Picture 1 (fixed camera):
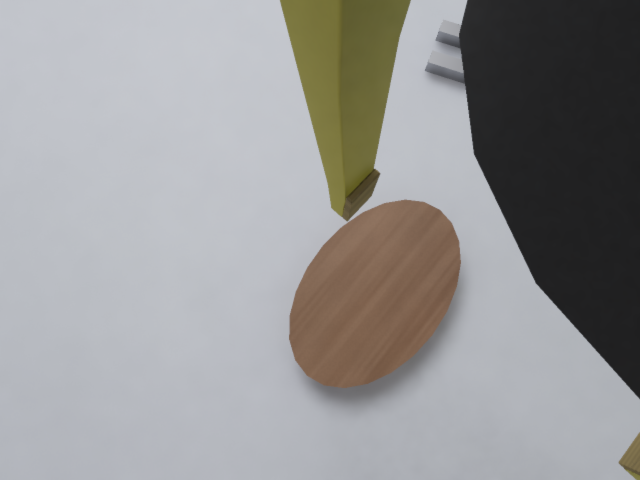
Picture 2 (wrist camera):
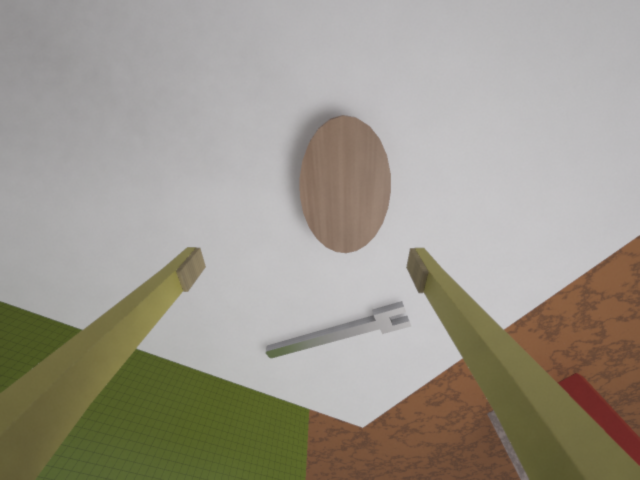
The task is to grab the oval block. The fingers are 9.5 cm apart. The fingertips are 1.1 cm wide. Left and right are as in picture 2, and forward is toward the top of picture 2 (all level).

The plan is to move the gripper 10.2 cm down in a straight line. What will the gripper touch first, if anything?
The oval block
